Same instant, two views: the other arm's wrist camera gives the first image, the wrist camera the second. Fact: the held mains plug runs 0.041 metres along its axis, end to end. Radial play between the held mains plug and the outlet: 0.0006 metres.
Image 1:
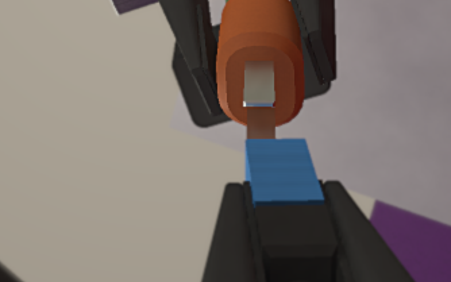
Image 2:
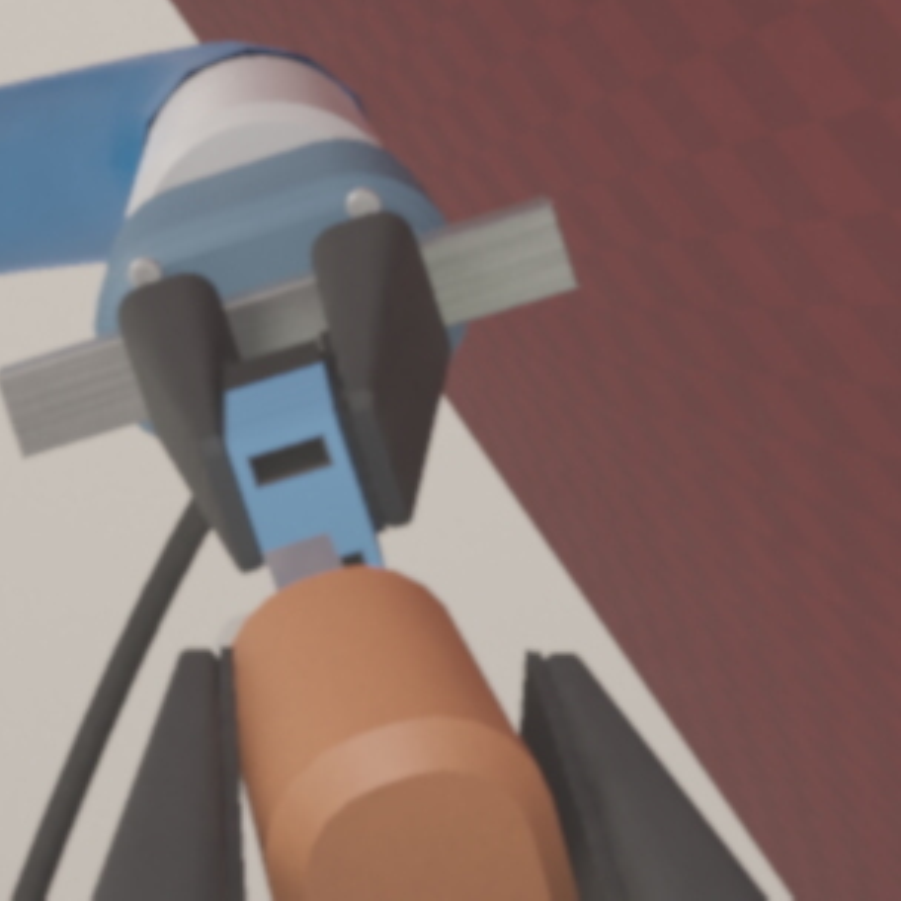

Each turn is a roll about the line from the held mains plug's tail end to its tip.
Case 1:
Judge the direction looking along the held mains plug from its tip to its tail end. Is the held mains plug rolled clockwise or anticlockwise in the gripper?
clockwise
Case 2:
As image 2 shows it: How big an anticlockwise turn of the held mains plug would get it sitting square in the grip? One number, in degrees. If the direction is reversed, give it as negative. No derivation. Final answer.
-16
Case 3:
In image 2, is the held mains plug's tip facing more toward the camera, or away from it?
away
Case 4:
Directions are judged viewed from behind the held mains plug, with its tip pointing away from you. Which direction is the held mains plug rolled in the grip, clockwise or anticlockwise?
anticlockwise
